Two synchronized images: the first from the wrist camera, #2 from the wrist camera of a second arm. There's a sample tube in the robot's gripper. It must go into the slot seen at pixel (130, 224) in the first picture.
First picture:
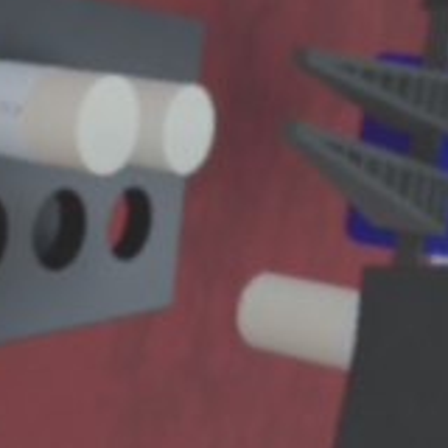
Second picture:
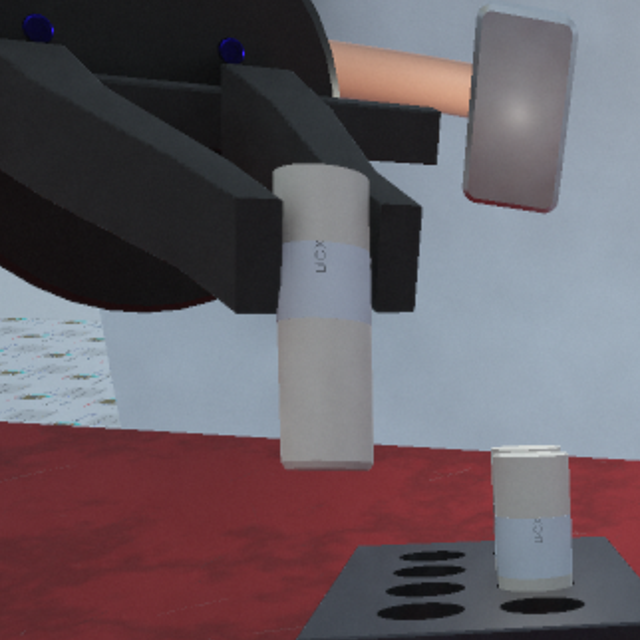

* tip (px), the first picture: (257, 309)
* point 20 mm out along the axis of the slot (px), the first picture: (227, 245)
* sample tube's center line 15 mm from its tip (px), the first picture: (332, 325)
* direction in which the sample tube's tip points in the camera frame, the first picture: [-0.89, -0.11, 0.43]
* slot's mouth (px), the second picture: (421, 611)
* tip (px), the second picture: (328, 469)
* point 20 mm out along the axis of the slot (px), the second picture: (413, 480)
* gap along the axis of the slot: 22.5 mm
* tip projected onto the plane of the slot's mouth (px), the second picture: (340, 625)
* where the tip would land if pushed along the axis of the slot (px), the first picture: (150, 282)
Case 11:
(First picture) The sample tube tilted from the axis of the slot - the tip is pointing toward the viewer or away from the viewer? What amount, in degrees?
away, 7.0°
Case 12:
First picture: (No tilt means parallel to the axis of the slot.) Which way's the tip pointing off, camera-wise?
Away from the camera.
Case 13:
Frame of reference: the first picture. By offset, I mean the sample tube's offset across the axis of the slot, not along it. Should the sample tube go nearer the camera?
Yes
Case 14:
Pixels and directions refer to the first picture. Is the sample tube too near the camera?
No
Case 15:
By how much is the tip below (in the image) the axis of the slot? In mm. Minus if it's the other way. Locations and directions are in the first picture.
9.3
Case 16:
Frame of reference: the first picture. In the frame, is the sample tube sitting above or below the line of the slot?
Below
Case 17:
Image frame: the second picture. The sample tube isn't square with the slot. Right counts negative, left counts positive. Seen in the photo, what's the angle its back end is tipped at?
-2.6°
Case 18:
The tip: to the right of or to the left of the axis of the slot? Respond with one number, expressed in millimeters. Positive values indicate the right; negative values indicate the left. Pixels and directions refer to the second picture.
-11.9
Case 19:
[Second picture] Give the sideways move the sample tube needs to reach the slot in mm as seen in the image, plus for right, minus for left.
+11.9 mm
